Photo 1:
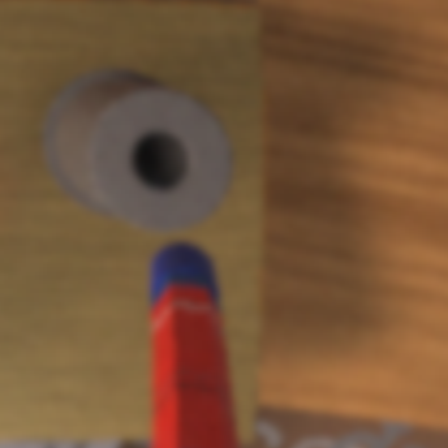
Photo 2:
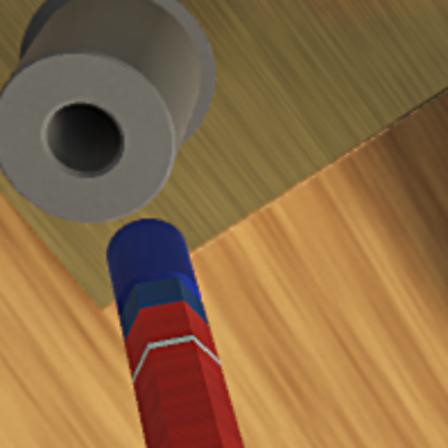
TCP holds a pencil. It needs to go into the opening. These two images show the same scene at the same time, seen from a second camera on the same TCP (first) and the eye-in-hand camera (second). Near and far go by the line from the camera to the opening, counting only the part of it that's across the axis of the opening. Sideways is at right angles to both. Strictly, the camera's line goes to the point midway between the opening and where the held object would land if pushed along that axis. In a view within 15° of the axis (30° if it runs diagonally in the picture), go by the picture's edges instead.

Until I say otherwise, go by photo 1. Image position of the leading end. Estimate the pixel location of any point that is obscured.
[183, 269]
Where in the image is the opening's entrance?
[162, 160]
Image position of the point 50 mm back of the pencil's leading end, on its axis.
[195, 432]
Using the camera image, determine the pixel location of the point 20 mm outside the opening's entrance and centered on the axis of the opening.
[201, 176]
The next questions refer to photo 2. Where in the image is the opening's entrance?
[82, 139]
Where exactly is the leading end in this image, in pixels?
[145, 248]
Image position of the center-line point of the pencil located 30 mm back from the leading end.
[185, 409]
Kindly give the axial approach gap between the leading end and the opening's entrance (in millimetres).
34 mm
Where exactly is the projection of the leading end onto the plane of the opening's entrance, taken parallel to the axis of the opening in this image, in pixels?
[186, 136]
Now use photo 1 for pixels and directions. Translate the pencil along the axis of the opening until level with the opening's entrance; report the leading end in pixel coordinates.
[121, 227]
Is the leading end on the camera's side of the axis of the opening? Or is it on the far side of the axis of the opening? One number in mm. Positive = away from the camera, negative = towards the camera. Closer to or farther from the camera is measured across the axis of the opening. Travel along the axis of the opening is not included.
-1
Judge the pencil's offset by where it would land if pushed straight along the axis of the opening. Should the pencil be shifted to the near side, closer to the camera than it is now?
No
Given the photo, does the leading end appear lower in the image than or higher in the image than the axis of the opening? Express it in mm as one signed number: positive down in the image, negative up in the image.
13
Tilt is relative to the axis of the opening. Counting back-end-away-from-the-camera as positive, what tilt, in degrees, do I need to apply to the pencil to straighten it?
9 degrees
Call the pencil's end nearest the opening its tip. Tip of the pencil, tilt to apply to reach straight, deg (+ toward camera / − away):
9°
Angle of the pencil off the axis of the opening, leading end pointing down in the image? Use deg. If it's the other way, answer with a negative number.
-14
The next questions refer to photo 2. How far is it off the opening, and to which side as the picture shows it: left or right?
12 mm to the right
